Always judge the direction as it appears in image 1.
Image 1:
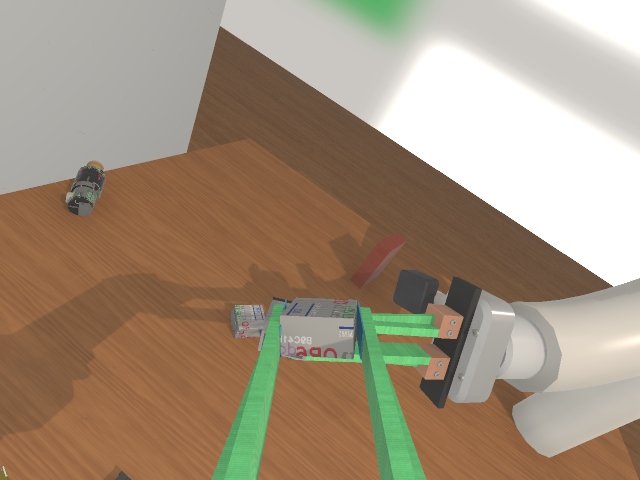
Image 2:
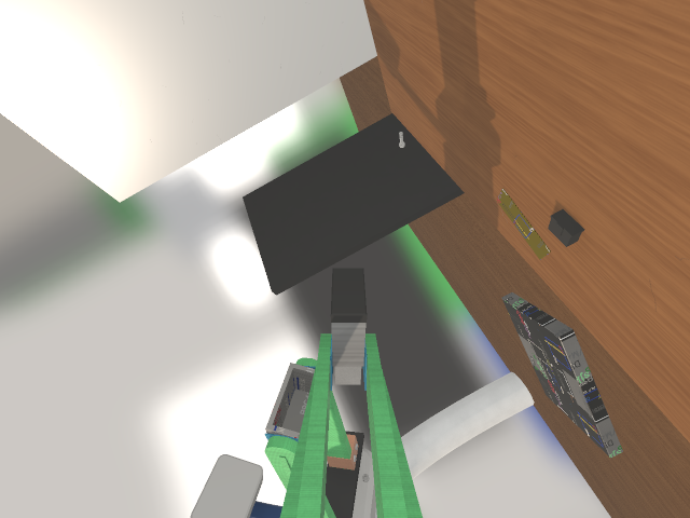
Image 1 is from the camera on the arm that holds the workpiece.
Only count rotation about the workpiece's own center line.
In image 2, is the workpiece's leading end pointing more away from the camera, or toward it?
toward
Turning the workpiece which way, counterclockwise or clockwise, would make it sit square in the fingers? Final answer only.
clockwise
